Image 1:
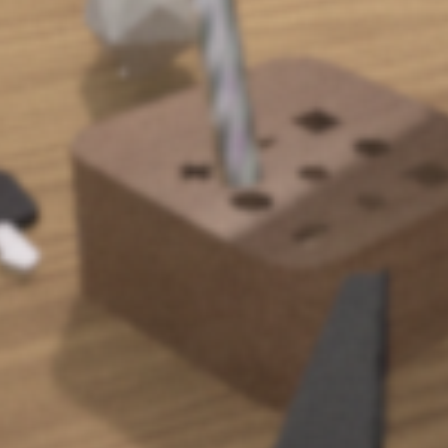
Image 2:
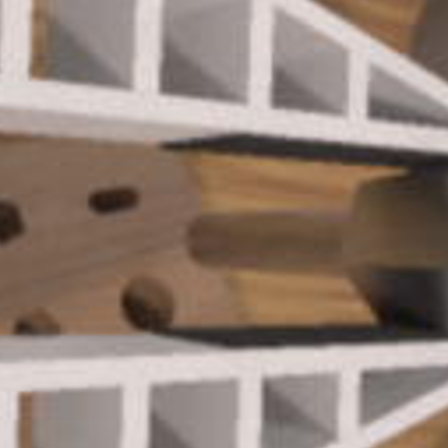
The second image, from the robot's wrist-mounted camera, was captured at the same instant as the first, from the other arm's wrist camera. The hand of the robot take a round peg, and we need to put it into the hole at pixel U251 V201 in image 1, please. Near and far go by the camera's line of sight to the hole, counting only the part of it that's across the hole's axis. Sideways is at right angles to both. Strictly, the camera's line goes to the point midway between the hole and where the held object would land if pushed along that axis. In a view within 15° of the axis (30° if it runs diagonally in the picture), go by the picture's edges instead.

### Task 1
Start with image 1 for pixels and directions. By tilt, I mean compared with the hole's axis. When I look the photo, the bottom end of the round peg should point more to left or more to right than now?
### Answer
left

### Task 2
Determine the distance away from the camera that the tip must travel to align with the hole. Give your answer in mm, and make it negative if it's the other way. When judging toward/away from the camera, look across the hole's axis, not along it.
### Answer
9.5

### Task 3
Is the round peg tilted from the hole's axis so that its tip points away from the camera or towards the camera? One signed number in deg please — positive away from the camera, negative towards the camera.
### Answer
-16
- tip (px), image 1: [241, 181]
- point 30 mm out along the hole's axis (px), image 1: [251, 62]
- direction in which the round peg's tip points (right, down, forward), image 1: [0.11, 0.94, 0.32]
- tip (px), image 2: [211, 240]
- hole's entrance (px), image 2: [148, 304]
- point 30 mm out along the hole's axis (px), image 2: [251, 245]
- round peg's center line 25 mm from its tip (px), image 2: [306, 242]
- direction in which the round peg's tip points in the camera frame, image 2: [-0.60, 0.00, 0.80]
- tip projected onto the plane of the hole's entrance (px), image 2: [181, 258]
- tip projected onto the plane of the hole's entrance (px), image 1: [241, 224]

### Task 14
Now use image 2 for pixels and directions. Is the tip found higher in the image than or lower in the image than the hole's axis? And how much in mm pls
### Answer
3.4 mm higher

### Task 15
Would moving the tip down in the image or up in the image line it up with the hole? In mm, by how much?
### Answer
3.4 mm down
